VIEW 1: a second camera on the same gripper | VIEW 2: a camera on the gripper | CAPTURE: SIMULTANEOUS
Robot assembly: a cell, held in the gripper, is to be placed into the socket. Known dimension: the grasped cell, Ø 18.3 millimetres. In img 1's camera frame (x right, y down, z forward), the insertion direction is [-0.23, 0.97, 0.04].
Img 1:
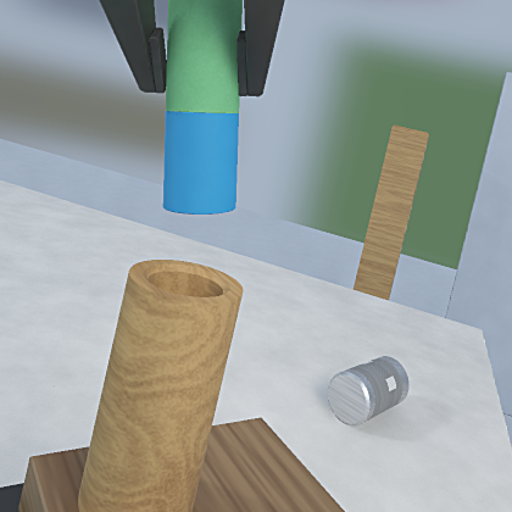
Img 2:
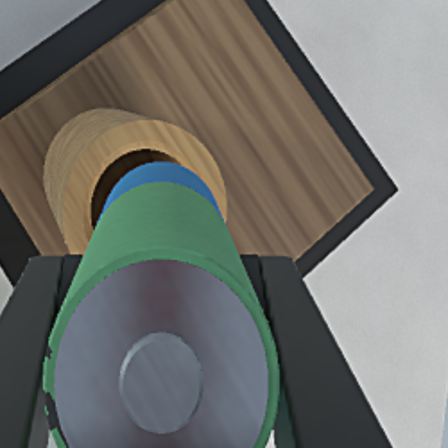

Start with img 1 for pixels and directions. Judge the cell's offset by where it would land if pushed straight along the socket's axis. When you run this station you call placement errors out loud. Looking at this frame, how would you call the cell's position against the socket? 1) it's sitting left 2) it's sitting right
1

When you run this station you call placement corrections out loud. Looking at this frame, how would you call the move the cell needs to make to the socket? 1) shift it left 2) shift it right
2

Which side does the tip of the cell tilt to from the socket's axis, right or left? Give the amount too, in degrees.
right, 11.0°

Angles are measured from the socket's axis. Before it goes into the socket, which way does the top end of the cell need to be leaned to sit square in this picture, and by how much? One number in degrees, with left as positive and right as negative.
-11.0°

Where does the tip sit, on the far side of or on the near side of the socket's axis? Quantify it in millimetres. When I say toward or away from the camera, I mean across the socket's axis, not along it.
0 mm

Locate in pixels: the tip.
(199, 208)

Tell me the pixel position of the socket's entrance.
(187, 279)

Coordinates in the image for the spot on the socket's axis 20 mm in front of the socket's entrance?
(204, 203)

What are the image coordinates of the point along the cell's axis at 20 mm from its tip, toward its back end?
(202, 129)

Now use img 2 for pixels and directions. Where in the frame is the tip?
(161, 225)

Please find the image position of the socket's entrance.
(146, 209)

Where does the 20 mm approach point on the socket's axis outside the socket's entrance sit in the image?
(169, 229)

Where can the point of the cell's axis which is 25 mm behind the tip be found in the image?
(161, 262)

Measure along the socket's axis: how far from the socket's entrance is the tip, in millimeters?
19 mm

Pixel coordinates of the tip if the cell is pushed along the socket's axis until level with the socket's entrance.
(141, 207)

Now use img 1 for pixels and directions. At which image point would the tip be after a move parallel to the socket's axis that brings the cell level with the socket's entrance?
(183, 278)
